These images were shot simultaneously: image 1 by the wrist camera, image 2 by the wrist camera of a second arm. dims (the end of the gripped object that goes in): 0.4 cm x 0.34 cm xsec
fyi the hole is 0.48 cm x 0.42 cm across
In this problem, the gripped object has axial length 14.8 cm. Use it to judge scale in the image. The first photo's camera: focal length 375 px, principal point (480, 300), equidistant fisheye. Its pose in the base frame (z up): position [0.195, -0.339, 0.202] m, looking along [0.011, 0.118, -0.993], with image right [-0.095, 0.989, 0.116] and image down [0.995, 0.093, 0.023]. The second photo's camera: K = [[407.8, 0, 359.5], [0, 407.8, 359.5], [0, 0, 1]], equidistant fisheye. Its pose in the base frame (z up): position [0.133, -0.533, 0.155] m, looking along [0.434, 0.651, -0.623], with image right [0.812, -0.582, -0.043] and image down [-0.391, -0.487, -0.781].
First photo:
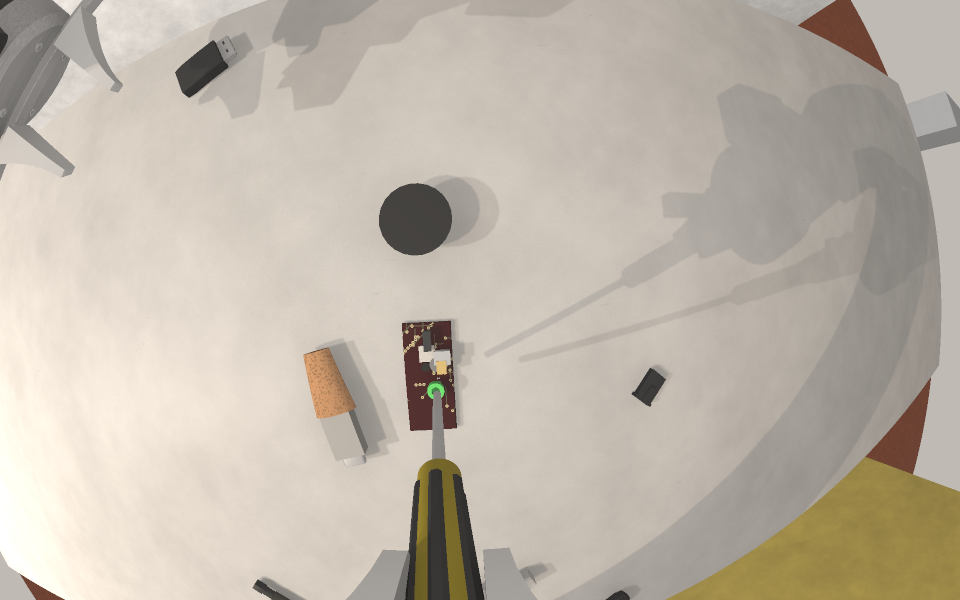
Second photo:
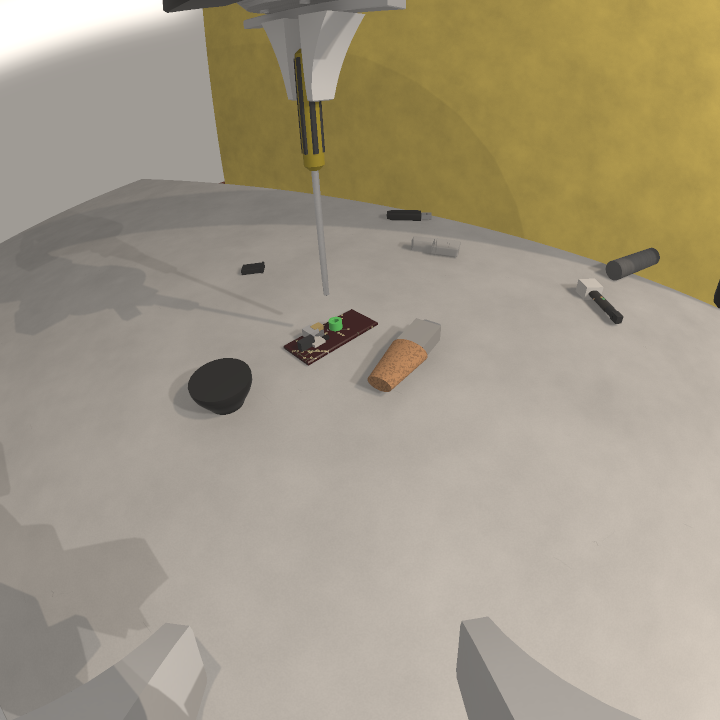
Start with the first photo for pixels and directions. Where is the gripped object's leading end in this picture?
(437, 394)
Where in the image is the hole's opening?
(435, 391)
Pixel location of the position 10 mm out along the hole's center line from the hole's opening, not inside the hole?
(435, 396)
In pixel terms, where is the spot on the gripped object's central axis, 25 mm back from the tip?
(437, 410)
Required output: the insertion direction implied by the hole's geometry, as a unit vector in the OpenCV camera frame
[-0.12, -0.02, 0.99]
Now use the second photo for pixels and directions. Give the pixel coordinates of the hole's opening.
(335, 320)
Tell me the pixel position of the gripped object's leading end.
(326, 294)
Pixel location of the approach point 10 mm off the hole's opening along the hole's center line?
(333, 307)
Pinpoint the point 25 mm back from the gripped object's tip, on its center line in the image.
(322, 258)
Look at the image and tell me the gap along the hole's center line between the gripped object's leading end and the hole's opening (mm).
21
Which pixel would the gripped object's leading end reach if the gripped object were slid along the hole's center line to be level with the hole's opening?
(329, 322)
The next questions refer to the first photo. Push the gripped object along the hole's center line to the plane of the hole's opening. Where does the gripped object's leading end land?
(436, 383)
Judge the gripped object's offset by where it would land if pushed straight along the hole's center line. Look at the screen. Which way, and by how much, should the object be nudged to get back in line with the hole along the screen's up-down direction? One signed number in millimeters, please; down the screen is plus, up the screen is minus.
+4 mm
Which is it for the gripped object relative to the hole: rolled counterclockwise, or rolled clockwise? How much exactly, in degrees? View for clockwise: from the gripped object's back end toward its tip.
Unclear from this view: probably between 21° clockwise and 12° counterclockwise. I'd look again from closer, or from another side.
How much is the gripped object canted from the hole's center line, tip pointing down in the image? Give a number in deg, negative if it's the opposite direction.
0
